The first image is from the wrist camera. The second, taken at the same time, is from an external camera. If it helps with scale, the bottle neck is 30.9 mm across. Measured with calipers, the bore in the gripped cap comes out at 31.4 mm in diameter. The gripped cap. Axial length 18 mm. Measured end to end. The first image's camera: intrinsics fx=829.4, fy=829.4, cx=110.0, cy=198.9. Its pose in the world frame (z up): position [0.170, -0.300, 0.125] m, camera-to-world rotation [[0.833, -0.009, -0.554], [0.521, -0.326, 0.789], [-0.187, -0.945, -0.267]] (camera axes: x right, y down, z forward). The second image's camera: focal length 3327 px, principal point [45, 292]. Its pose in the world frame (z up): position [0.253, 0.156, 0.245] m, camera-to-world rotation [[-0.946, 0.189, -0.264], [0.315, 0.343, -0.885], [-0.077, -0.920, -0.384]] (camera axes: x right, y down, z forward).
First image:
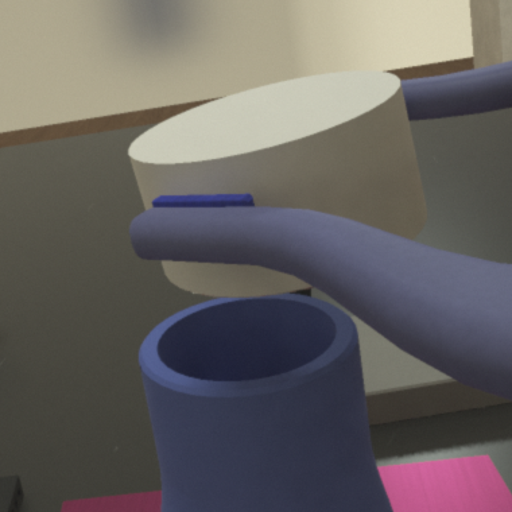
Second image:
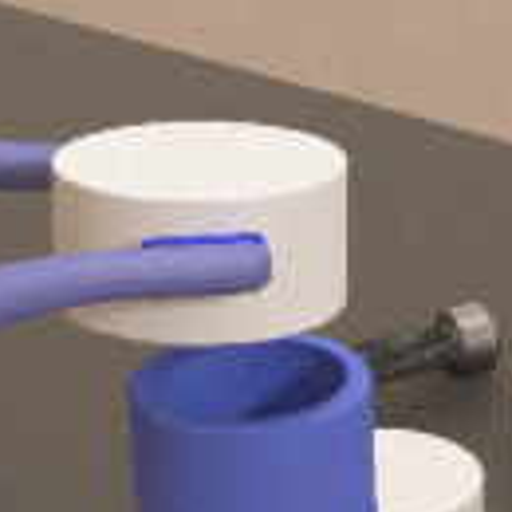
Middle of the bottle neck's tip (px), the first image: [244, 336]
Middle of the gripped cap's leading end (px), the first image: [290, 237]
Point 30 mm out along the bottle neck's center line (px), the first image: [212, 131]
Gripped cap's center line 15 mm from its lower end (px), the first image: [264, 133]
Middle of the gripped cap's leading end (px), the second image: [199, 299]
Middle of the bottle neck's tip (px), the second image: [248, 377]
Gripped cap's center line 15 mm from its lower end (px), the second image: [199, 182]
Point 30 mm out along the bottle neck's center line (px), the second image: [235, 154]
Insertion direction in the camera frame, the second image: [0.08, 0.92, 0.38]
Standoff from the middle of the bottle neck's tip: 1.36 cm
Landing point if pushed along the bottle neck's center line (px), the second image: [206, 400]
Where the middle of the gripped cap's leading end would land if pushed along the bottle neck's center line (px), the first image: [302, 327]
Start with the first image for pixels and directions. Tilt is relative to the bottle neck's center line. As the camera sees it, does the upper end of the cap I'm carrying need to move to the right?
Yes
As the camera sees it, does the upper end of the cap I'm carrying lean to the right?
No
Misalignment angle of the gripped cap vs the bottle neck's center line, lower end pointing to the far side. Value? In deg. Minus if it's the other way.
1
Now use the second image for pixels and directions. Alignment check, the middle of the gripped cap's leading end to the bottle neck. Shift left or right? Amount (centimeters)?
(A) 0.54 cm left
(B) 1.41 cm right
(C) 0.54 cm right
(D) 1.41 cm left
C
